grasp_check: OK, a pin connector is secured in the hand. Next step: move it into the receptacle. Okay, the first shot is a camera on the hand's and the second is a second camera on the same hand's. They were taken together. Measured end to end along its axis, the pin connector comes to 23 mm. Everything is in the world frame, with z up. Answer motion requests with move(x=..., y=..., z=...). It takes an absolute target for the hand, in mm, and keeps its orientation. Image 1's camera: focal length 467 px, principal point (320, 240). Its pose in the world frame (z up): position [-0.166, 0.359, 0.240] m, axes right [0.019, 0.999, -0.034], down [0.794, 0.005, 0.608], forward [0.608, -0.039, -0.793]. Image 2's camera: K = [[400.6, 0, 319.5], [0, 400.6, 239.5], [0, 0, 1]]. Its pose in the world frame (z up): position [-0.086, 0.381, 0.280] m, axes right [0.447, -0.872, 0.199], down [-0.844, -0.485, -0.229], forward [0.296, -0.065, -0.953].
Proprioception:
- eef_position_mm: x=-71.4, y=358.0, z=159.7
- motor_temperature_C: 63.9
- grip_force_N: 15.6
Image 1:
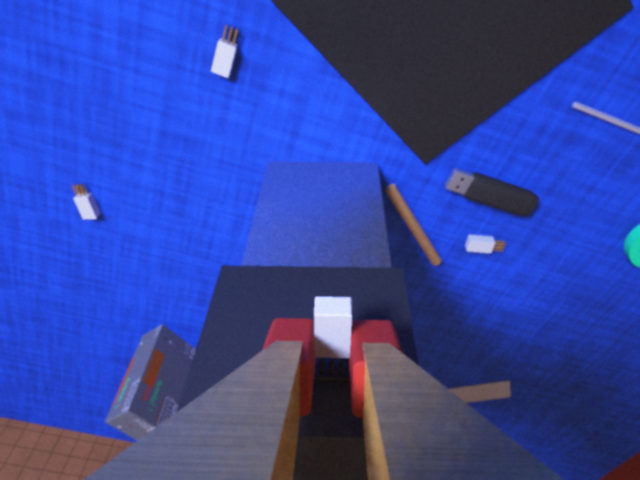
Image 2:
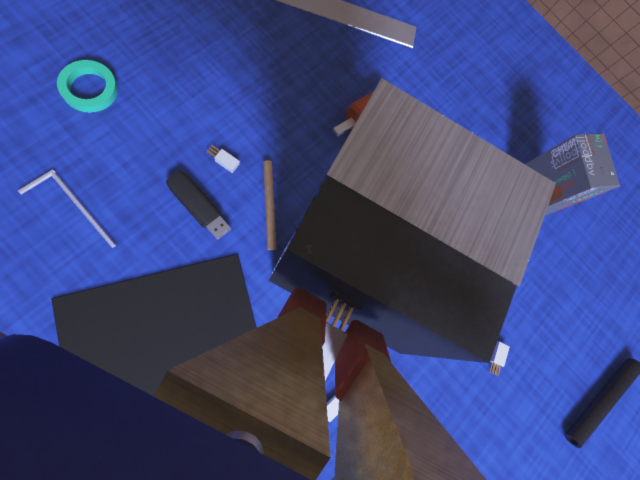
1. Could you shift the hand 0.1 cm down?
move(x=-71.4, y=358.0, z=158.7)

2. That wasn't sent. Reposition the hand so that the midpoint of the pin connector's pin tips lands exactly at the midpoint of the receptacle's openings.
move(x=-71.2, y=357.8, z=159.7)
